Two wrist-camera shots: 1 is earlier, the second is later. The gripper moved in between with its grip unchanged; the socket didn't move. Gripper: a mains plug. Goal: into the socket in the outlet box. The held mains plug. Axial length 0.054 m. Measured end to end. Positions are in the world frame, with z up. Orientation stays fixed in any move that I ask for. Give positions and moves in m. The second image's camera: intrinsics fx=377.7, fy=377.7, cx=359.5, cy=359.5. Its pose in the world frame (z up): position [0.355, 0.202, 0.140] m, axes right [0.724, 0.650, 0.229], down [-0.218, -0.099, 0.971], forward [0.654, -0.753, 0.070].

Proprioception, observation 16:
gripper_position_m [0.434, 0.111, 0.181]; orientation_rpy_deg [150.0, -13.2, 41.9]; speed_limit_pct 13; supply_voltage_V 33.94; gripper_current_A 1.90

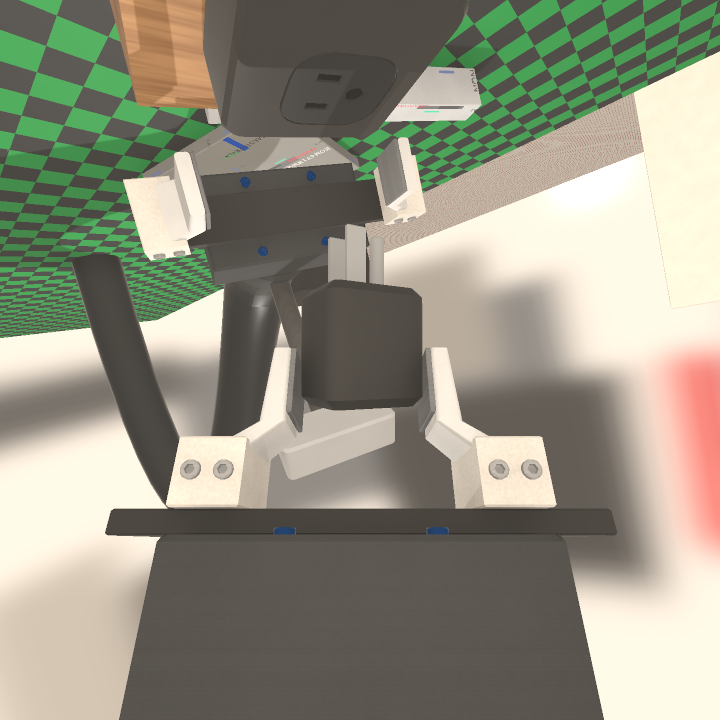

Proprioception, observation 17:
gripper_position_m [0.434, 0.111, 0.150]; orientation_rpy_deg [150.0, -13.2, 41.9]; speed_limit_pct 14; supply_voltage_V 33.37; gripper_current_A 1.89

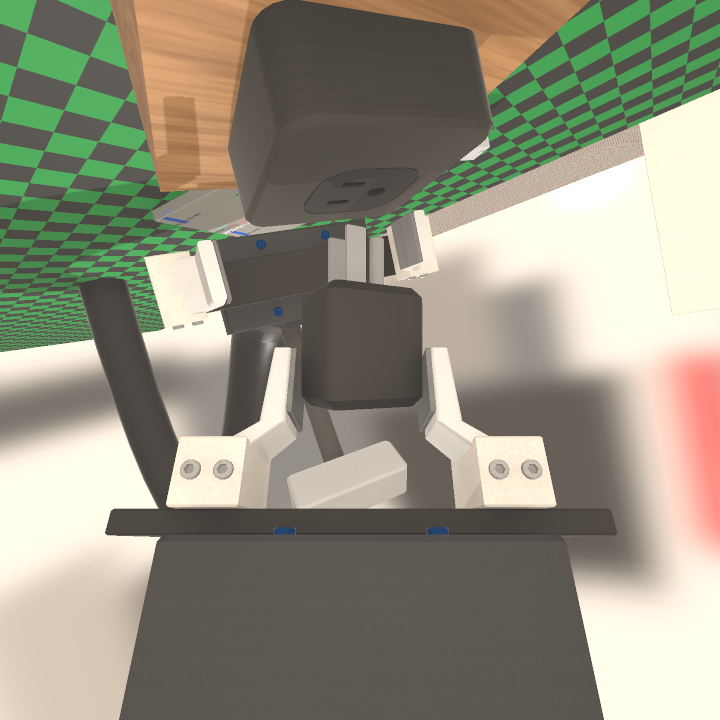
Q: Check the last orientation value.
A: [150.0, -13.2, 41.9]
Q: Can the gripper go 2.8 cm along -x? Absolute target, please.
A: [0.406, 0.111, 0.150]
